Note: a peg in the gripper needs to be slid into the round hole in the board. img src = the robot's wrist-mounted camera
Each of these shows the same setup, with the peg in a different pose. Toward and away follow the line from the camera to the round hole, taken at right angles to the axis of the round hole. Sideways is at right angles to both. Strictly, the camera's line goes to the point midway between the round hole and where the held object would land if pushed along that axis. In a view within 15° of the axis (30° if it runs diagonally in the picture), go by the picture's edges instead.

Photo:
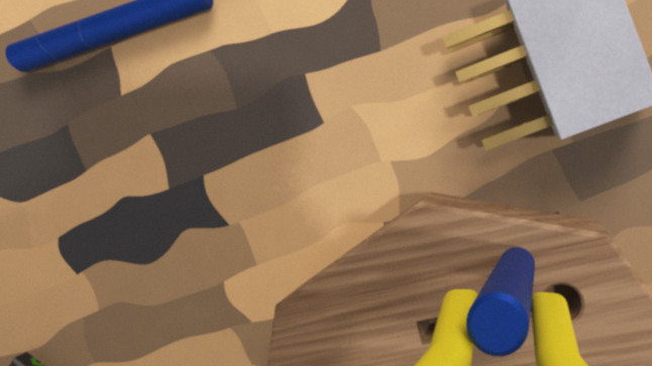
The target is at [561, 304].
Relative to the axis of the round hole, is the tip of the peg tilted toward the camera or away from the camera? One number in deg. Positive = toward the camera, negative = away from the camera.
-7.8

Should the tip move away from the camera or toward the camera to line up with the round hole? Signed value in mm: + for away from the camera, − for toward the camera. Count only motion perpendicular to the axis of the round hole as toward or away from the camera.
+9.7
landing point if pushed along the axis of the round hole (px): [517, 263]
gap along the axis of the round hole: 1.0 mm

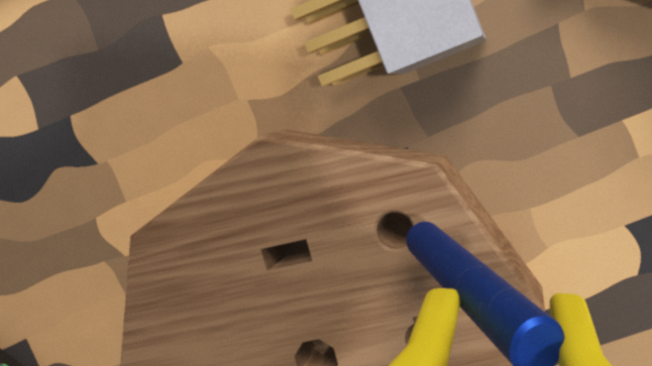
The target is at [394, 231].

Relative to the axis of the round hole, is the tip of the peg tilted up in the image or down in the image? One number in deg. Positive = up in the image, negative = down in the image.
-0.9

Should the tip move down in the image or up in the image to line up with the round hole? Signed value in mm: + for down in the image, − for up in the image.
+1.0
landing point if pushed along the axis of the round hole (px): [429, 227]
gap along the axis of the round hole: 8.5 mm

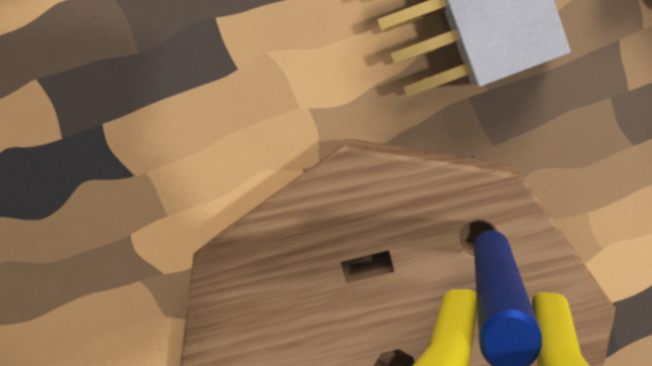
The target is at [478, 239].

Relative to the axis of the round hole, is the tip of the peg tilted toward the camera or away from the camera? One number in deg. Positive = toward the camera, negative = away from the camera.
-7.1

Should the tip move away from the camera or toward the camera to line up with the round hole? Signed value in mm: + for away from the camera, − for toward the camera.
+0.8
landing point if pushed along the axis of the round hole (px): [485, 233]
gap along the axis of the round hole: 10.5 mm

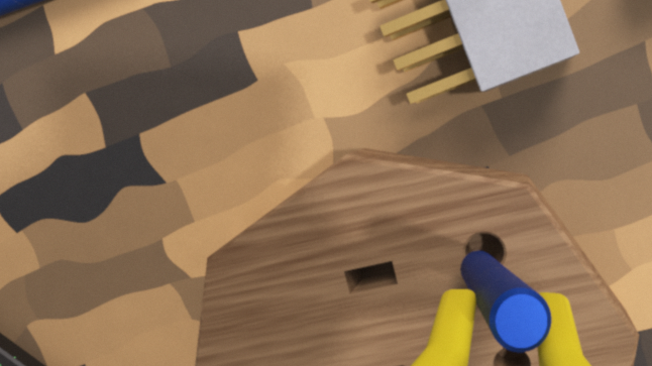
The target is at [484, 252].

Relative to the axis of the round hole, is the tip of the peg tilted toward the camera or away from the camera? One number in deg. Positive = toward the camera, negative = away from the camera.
-12.5

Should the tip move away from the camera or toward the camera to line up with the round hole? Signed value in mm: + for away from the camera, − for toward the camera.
-2.4
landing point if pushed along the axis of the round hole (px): [479, 262]
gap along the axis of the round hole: 4.0 mm
